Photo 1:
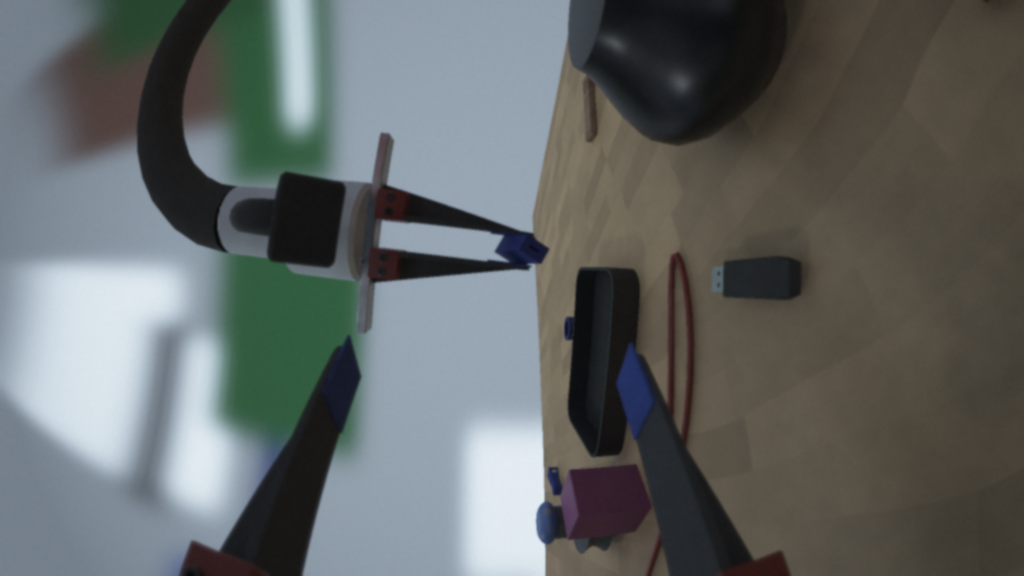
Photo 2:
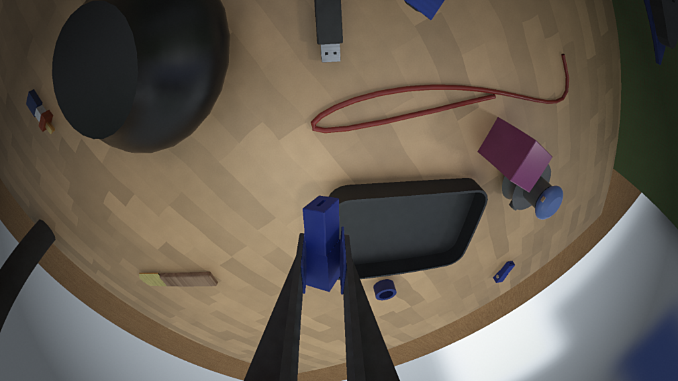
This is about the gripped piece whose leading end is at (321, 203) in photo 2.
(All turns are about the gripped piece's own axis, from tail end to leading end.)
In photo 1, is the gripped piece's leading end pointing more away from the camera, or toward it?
toward
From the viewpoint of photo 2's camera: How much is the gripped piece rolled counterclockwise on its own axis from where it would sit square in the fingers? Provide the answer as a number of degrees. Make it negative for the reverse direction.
-25
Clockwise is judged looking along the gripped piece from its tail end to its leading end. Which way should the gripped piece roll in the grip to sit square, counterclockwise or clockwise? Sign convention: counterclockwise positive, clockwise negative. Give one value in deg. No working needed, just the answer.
-25
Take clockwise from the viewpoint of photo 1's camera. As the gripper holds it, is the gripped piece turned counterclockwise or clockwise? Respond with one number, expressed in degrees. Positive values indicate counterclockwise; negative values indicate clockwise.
-25
